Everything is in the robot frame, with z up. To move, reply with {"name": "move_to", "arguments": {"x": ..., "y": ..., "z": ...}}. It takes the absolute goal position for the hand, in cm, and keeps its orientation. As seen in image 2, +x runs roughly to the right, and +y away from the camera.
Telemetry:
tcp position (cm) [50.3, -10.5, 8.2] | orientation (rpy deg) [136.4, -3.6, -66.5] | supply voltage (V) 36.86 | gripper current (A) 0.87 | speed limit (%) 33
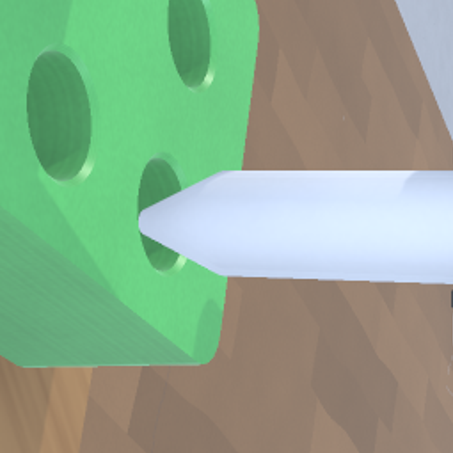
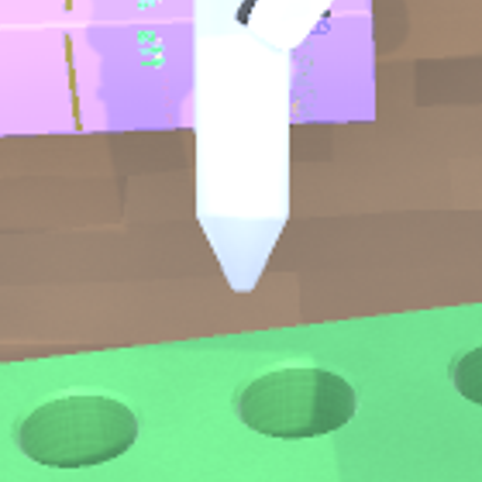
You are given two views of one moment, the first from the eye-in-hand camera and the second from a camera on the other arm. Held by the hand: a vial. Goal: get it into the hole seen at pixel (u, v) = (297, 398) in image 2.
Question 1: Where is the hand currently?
[50.3, -10.5, 8.2]

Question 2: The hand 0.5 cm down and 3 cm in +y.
{"name": "move_to", "arguments": {"x": 50.3, "y": -7.5, "z": 7.7}}

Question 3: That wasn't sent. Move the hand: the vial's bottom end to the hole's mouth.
{"name": "move_to", "arguments": {"x": 50.8, "y": -11.7, "z": 7.2}}
